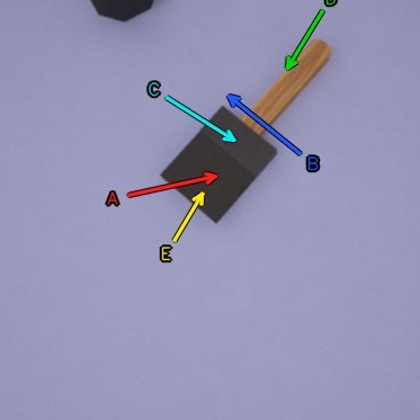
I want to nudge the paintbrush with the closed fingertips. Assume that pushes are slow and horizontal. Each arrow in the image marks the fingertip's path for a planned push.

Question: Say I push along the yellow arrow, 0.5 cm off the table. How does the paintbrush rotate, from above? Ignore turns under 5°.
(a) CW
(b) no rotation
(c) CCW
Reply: b
